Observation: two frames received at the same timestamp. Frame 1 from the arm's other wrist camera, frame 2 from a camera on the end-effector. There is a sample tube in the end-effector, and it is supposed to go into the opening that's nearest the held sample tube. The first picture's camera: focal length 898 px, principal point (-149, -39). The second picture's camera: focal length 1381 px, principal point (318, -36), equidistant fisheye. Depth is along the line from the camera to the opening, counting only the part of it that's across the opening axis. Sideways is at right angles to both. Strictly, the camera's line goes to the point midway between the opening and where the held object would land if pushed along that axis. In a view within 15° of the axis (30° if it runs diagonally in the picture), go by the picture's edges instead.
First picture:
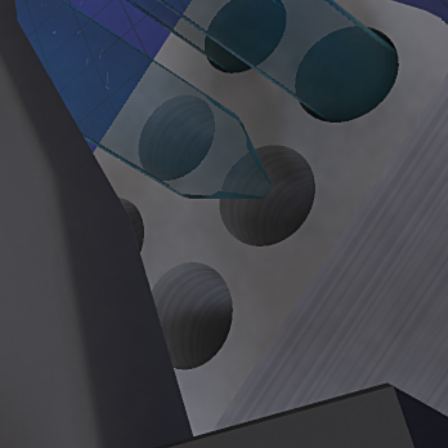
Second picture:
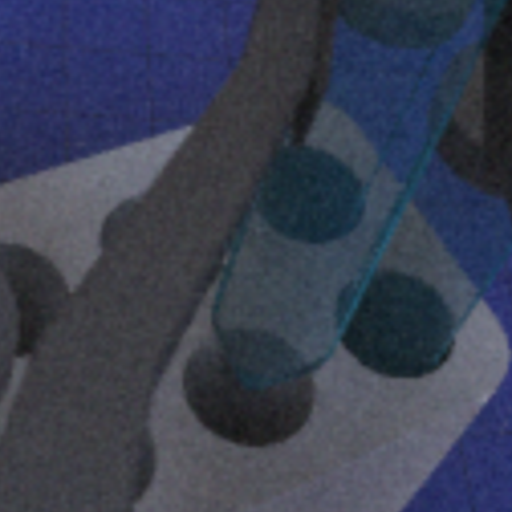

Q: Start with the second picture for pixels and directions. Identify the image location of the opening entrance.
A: (249, 386)
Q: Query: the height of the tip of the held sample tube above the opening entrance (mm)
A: 1.1 mm
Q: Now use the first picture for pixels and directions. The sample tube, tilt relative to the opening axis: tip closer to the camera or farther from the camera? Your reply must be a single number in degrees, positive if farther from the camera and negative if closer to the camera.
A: -1
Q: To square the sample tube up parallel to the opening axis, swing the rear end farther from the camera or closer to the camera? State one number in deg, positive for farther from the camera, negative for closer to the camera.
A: -1
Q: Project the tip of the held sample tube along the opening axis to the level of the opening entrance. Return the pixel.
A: (264, 189)
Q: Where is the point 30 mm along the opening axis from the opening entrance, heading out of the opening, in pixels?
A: (170, 134)
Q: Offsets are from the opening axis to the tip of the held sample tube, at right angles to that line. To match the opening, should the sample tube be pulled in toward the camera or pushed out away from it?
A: Pulled in
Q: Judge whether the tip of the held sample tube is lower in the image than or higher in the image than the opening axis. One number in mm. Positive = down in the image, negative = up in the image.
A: -0.7
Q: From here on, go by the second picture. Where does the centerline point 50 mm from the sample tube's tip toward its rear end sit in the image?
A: (325, 203)
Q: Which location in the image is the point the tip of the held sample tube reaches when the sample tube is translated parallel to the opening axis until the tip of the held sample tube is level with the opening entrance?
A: (250, 380)
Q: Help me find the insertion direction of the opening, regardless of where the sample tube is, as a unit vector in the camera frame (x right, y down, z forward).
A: [-0.25, 0.69, 0.67]
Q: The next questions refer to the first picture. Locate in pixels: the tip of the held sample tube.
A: (260, 187)
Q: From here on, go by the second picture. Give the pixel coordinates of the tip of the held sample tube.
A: (252, 377)
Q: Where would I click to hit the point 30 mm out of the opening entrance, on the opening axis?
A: (293, 294)
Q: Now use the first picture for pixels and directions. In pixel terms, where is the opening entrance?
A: (265, 194)
